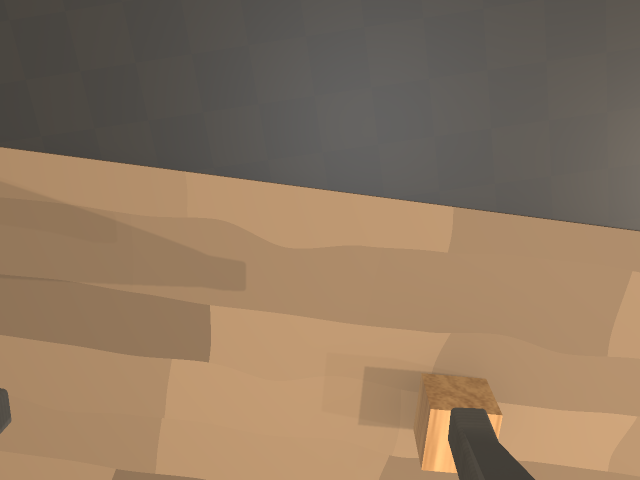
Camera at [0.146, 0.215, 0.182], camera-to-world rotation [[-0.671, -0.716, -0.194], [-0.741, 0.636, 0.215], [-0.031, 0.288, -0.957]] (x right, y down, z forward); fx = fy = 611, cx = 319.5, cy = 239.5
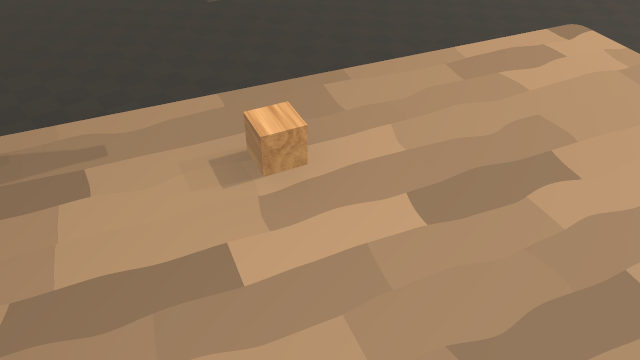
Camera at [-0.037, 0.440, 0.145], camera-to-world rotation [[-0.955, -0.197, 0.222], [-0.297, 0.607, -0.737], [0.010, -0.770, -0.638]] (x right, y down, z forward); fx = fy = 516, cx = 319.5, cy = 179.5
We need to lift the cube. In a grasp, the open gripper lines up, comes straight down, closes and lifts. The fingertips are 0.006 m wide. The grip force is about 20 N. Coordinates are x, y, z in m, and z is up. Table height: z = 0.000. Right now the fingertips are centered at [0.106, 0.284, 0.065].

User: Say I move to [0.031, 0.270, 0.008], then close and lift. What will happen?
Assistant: It's held firmly, and lifts cleanly.

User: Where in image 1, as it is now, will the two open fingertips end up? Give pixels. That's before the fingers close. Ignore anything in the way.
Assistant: [300, 437] and [596, 449]

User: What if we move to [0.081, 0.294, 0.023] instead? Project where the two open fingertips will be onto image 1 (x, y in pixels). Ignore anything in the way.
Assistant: [124, 403] and [450, 417]

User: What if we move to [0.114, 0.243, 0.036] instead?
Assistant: [148, 224] and [539, 238]

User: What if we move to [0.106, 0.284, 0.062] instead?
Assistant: [17, 397] and [446, 415]
